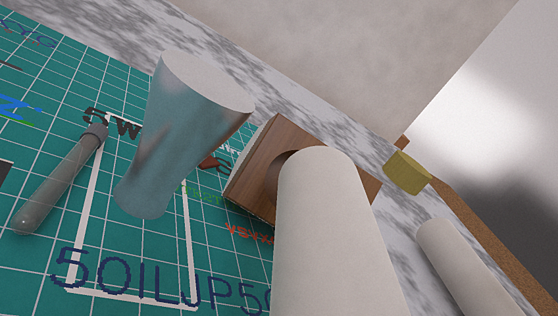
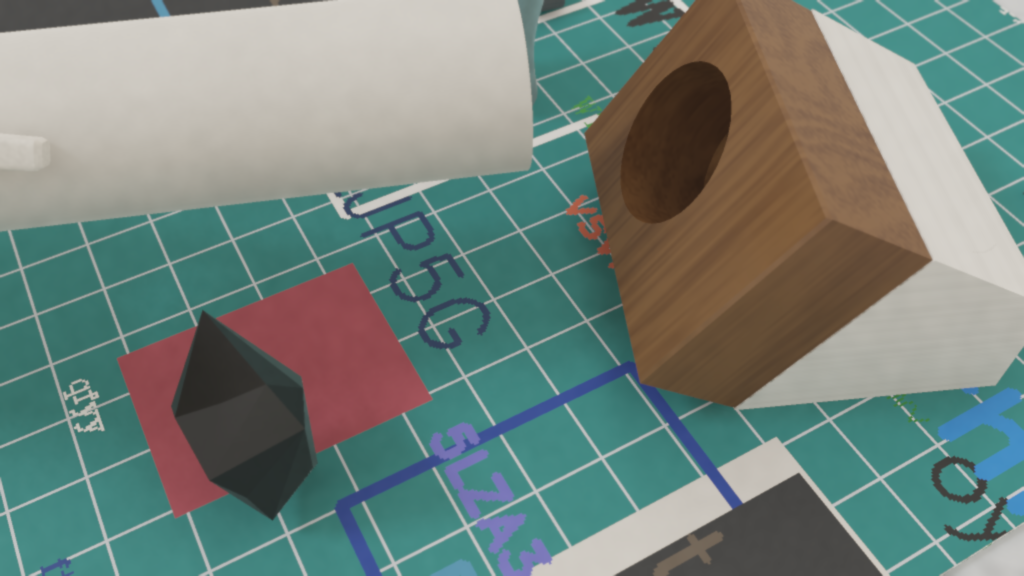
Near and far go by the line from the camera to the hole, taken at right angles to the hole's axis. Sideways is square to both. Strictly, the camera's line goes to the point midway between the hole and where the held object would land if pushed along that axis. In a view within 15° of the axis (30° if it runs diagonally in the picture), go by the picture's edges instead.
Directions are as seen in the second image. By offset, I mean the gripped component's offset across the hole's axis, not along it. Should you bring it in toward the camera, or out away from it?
In toward the camera

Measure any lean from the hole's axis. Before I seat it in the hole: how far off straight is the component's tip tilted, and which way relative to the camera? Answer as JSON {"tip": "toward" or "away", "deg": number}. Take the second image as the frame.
{"tip": "toward", "deg": 16}

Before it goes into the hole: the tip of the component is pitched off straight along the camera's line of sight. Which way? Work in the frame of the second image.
Toward the lens

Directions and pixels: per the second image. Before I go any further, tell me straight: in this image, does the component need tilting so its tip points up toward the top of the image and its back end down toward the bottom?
No

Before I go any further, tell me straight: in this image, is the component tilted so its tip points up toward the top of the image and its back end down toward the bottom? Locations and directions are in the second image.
Yes
